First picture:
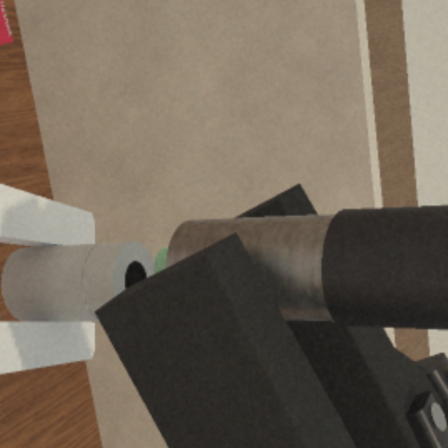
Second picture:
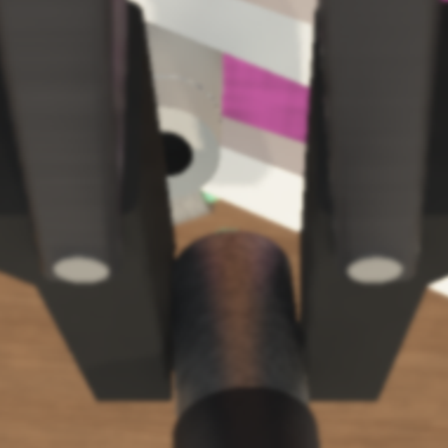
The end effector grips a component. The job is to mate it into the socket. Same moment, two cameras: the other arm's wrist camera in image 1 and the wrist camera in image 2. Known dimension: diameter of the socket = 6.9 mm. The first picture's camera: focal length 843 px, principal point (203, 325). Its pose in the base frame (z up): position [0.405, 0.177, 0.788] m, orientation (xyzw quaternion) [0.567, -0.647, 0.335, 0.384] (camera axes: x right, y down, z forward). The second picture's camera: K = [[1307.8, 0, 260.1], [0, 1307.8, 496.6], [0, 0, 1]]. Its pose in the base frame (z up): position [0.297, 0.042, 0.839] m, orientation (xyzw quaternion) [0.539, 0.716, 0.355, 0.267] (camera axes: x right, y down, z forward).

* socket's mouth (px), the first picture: (136, 281)
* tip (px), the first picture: (166, 268)
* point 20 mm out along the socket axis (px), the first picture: (244, 278)
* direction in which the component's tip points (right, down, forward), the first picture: [-0.84, -0.03, 0.54]
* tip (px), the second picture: (228, 248)
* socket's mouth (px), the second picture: (164, 154)
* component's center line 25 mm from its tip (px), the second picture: (242, 407)
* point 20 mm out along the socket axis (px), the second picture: (156, 268)
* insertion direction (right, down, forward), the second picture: [0.00, -0.80, 0.60]
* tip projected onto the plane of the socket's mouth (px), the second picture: (230, 186)
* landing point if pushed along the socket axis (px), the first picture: (104, 270)

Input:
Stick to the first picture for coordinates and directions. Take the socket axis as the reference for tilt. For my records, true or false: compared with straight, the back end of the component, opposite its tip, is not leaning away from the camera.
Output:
True

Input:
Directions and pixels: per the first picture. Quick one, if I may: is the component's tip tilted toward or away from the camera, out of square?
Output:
Away

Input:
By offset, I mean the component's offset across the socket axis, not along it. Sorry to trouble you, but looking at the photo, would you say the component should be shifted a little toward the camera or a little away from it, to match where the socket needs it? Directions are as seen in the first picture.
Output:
away

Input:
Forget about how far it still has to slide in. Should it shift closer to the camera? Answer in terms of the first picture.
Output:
No

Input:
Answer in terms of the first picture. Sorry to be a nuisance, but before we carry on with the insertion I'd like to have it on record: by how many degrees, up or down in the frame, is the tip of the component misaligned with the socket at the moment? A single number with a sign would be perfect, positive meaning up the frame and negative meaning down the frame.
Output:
+2°

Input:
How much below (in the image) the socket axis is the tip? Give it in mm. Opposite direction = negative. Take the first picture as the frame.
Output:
-1.9

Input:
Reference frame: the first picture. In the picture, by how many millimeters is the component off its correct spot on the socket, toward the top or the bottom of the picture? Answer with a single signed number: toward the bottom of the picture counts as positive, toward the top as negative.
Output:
-1.9 mm

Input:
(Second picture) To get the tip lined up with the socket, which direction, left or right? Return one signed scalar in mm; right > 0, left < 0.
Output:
-8.1

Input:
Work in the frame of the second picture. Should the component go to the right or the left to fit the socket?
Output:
It should go to the left.

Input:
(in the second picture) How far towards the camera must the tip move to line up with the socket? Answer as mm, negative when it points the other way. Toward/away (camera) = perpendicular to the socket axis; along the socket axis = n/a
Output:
4.3

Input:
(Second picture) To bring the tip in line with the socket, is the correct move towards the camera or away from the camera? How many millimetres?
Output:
towards, 4.3 mm
